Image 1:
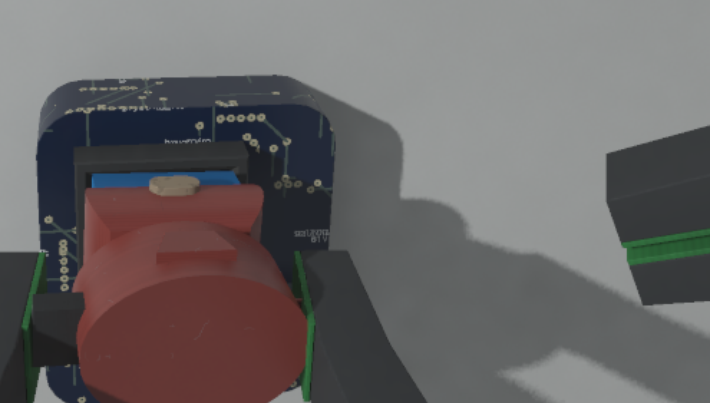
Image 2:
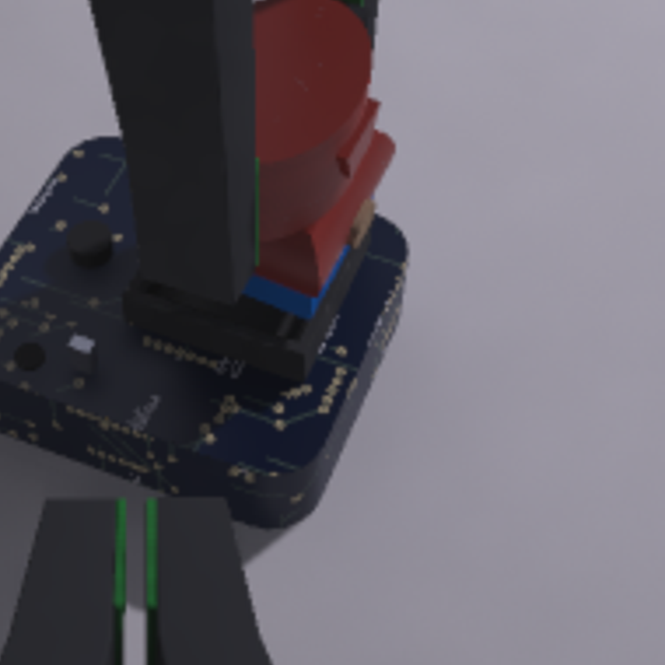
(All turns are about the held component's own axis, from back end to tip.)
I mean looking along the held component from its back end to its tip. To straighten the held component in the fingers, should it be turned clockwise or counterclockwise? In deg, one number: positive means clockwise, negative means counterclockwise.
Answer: -3
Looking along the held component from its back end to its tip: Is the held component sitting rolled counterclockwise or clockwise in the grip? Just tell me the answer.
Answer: clockwise
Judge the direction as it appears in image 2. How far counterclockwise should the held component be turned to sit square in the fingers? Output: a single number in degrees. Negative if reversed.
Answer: 3
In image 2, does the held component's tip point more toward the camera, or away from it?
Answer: away
